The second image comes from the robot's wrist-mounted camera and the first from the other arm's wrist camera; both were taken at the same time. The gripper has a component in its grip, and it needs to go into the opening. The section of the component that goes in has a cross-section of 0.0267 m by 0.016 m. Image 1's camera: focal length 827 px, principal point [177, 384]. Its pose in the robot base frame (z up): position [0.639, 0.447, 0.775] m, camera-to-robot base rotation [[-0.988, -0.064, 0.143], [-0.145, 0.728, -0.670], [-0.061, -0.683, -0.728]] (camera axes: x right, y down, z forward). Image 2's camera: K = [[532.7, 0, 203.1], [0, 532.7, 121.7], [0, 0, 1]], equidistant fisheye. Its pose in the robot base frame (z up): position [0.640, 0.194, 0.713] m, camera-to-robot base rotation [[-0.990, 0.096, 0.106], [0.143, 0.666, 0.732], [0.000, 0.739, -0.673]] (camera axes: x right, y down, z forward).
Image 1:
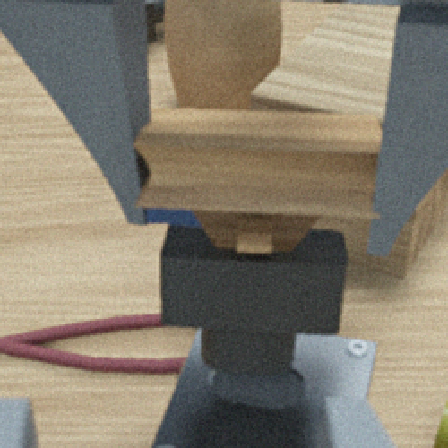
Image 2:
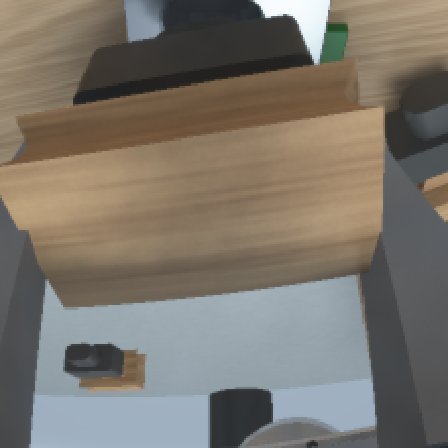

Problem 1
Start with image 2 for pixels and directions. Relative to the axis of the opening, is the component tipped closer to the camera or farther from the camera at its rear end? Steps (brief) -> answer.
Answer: If it were straight, the component would be seen about 40° from end-on
It's seen about 25° from end-on
Its rear end leans 40 - 25 = 15° closer to the camera, so its tip points farther from the camera
Answer: closer

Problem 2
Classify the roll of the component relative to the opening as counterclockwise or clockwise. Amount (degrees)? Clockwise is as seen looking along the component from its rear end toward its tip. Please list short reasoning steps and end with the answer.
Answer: Across its tip, its midline runs from [154, 56] to [249, 40]
Matched to the opening, that would run from [152, 48] to [249, 48]
So it's rolled about 11° counterclockwise
Answer: counterclockwise, 11°

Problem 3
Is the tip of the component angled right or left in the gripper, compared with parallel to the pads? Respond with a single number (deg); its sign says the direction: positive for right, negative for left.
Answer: 0

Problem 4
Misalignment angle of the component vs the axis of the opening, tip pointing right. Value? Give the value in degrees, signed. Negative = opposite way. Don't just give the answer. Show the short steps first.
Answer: Tip at [201, 48]
50 mm back along its center line: [198, 167]
If it were straight, that would be at [200, 214]
The difference has a component of 0.7 px left
At about 5.38 px/mm, that's 0.7 / 5.38 = 0.1 mm
Its rear end leans asin(0.1 / 50) = 0° that way
Answer: 0

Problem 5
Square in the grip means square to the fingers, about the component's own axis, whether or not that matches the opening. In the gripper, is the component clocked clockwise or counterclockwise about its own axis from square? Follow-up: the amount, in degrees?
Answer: counterclockwise, 11°
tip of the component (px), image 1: [246, 359]
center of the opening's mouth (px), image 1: [256, 382]
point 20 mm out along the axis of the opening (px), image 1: [257, 332]
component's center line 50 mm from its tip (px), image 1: [257, 190]
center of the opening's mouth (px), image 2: [211, 22]
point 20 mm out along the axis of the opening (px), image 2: [212, 71]
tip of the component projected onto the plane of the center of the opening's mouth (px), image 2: [201, 25]
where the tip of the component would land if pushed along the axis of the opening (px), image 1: [246, 383]

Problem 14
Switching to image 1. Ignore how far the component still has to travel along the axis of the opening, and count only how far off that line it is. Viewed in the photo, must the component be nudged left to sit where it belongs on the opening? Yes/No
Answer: No
